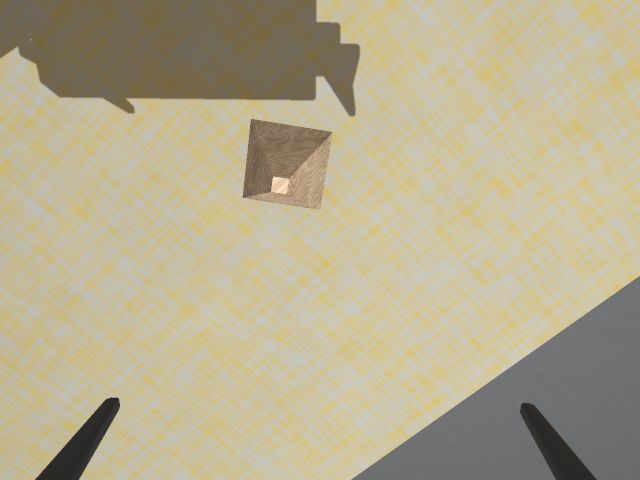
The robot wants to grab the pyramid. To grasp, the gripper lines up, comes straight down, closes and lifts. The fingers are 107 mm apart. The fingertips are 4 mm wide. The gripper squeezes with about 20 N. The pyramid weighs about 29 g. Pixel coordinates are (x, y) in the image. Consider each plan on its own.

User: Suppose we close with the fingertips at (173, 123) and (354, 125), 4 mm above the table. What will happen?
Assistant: It slips out as the fingers close.

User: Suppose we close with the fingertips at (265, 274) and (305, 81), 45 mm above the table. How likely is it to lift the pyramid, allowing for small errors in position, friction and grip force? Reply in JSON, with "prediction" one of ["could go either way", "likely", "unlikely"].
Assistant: {"prediction": "likely"}

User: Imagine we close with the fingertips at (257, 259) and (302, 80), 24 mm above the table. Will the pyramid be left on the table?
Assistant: No.

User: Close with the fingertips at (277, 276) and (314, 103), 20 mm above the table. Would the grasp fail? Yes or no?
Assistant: No

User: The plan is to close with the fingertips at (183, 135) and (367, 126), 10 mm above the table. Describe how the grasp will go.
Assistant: It slips out as the fingers close.

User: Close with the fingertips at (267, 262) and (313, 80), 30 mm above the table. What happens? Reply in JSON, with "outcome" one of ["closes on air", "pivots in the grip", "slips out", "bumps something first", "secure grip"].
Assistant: {"outcome": "secure grip"}

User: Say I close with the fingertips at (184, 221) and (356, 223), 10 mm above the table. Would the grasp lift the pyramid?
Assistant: No.

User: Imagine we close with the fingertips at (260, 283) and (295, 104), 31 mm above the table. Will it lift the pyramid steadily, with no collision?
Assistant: Yes.

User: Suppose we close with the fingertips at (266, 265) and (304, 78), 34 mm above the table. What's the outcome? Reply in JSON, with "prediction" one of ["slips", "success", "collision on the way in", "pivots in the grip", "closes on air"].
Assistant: {"prediction": "success"}
